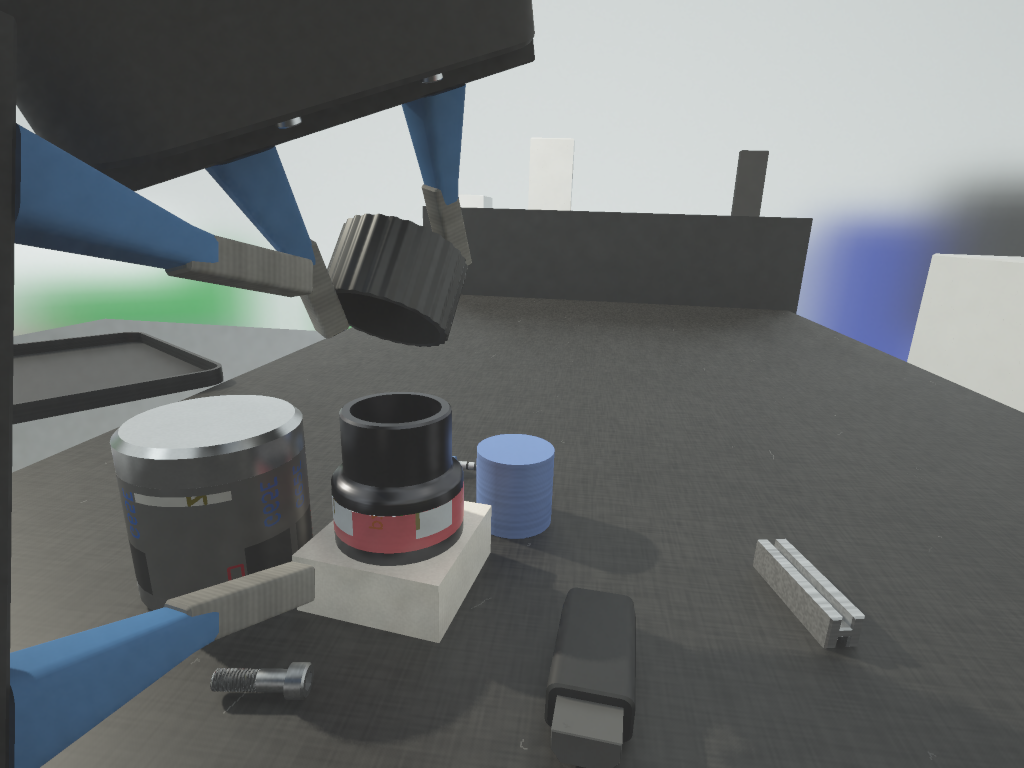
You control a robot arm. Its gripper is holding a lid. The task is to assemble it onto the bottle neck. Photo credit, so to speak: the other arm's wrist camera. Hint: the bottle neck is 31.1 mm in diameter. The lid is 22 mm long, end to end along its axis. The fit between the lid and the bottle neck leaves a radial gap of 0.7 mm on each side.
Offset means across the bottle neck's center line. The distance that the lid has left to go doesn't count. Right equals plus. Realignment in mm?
3 mm
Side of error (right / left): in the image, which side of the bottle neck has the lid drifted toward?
Left
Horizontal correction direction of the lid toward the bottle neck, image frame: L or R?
R
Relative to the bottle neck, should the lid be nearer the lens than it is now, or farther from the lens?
Nearer
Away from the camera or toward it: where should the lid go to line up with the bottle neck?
Toward it
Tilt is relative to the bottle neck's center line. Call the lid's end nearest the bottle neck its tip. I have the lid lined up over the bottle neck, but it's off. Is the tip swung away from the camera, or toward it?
Toward the camera.
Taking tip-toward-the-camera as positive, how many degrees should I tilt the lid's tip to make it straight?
-29 degrees
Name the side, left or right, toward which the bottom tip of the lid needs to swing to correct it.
right
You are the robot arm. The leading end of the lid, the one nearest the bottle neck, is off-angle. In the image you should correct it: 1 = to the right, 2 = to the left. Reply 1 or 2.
1
